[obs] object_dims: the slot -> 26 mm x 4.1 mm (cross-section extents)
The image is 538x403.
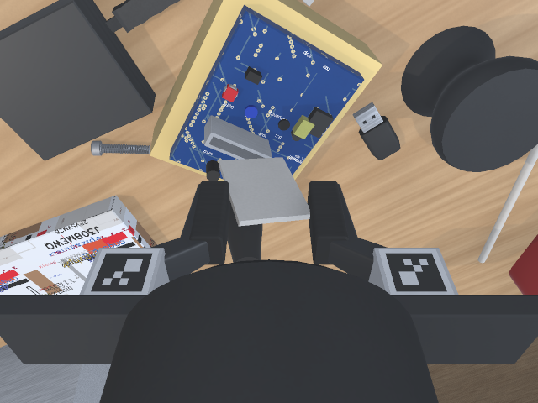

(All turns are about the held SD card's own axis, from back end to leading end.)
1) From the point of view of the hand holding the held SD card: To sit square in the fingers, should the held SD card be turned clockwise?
No

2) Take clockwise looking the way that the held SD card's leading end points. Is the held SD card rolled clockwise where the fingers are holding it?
Yes

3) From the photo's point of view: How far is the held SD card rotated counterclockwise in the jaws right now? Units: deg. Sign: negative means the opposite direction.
-8

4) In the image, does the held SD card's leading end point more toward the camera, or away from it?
Away
